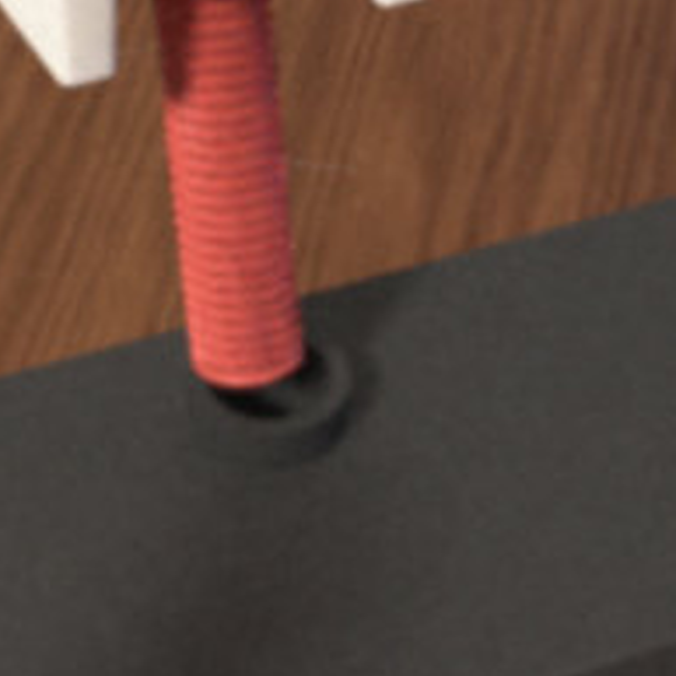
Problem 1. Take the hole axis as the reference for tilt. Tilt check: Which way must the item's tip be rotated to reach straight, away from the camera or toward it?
The tip must be rotated 10° away from the camera.
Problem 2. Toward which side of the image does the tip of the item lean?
Right
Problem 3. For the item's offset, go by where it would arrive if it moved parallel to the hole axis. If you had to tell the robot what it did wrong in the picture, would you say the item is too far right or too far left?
I'd say it's too far left.
